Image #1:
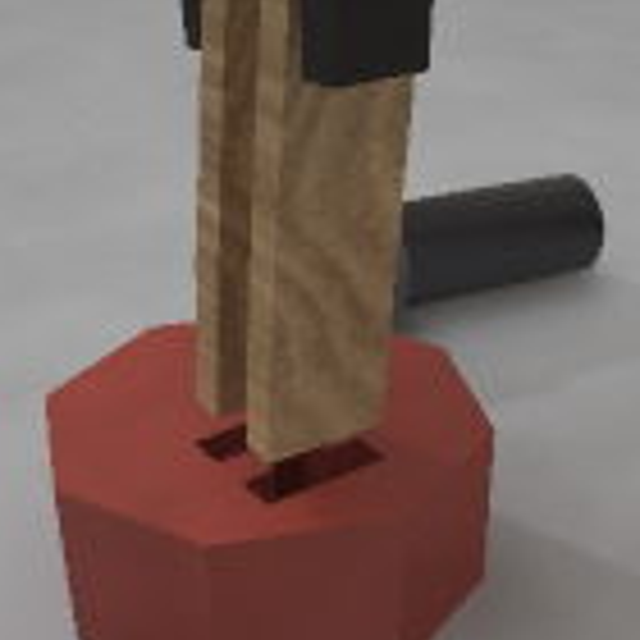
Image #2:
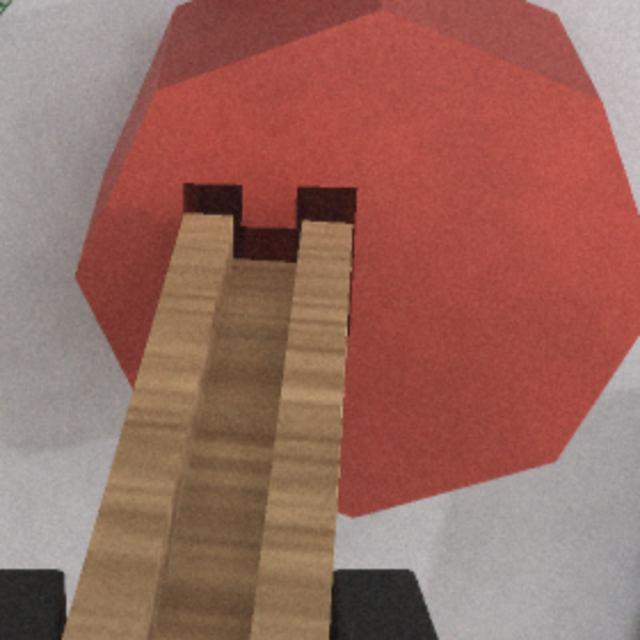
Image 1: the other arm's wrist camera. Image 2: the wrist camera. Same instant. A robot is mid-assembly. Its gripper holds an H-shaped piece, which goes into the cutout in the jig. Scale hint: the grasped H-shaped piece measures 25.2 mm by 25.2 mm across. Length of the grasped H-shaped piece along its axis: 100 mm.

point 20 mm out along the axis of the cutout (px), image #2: [265, 331]
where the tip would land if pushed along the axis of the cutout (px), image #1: [288, 449]
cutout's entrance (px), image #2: [267, 261]
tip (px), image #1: [288, 416]
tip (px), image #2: [266, 286]
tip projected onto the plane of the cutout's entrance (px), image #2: [267, 261]
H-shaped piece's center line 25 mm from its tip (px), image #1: [293, 300]
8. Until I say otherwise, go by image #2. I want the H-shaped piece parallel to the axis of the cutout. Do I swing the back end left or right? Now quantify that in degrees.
right, 4°
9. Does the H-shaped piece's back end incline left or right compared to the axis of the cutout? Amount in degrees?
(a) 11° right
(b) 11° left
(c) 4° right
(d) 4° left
d
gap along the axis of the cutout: 0.75 cm
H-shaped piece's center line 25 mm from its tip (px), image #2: [251, 384]
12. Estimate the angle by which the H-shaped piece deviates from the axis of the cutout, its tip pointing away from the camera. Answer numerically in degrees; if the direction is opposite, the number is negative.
-1
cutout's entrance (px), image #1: [288, 449]
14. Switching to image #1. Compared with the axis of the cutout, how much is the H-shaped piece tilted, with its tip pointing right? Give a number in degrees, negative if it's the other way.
-3
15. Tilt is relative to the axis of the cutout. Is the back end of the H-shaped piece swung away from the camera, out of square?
No
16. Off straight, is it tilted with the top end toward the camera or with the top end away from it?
Top toward
